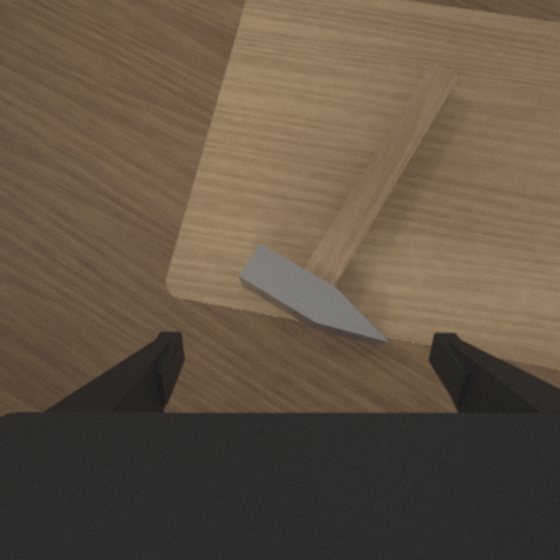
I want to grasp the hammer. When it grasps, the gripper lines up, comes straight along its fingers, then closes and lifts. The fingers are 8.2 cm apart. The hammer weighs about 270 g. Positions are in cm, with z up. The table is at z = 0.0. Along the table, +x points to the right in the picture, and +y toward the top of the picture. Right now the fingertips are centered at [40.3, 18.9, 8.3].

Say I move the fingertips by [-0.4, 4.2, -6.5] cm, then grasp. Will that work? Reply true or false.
false
